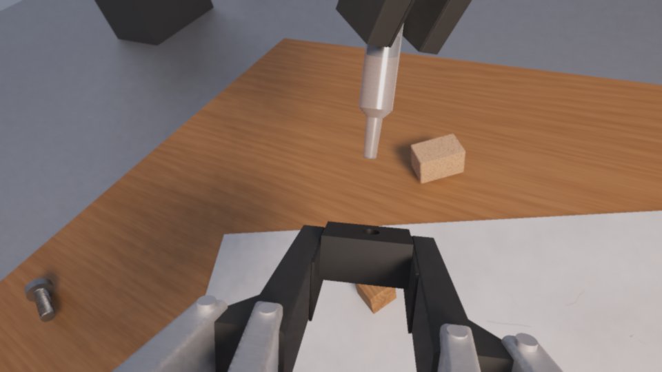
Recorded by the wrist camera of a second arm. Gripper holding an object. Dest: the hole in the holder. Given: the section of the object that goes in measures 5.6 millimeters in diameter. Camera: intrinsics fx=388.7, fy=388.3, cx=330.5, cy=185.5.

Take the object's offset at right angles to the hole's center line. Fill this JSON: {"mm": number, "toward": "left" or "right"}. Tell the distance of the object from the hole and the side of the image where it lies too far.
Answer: {"mm": 2.9, "toward": "left"}

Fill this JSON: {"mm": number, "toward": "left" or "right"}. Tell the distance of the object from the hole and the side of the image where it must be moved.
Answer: {"mm": 2.9, "toward": "right"}

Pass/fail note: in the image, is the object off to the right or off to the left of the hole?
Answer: Off to the left

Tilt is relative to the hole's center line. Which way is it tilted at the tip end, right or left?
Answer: left

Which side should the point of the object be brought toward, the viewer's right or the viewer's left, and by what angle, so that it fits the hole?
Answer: The viewer's right, 2°
